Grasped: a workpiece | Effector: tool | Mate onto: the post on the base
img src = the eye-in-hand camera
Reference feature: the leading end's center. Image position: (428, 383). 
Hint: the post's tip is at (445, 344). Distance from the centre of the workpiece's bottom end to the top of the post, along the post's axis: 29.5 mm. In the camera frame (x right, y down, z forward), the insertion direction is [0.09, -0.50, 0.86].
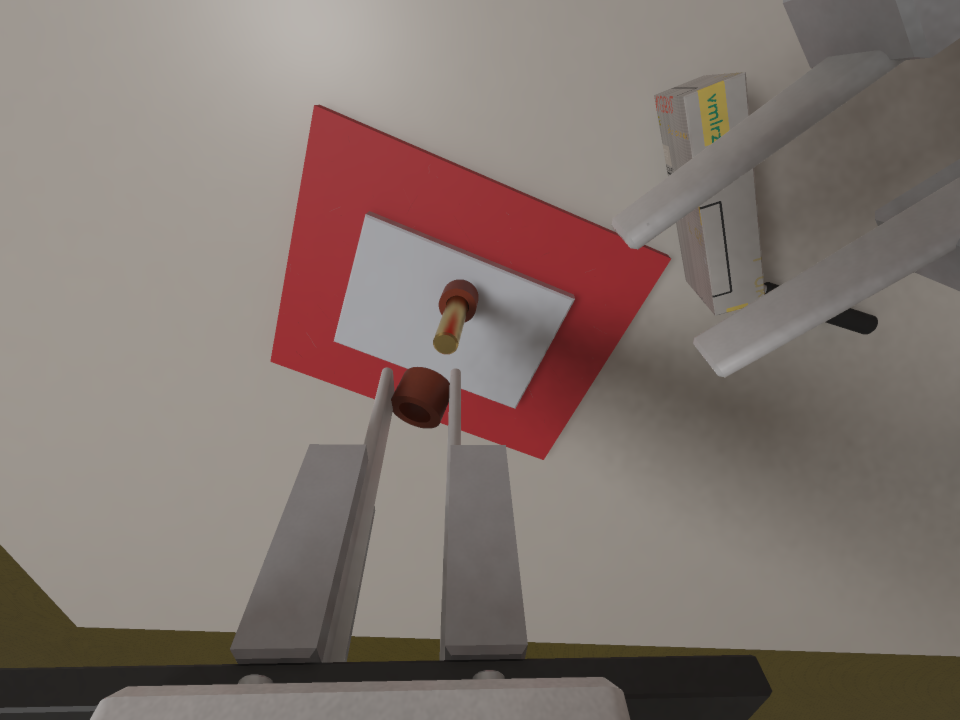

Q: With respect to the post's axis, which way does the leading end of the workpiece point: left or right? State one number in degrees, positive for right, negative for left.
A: 6
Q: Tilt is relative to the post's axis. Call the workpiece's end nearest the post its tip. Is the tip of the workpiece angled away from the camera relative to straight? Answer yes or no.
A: no
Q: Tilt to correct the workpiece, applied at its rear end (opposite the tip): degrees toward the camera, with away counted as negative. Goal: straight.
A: 22°
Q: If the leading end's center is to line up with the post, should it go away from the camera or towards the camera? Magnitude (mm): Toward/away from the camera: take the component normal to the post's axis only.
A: Away, 0.5 mm
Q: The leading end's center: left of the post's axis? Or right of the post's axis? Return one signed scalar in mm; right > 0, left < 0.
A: -1.4
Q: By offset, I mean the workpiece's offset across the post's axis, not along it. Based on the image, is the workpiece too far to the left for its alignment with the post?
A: Yes
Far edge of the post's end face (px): (442, 353)
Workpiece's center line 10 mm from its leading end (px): (417, 407)
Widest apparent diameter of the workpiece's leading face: 52 px
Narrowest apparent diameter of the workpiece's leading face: 28 px
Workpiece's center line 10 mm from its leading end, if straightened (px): (422, 400)
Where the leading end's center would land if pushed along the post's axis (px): (442, 342)
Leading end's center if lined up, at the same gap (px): (432, 385)
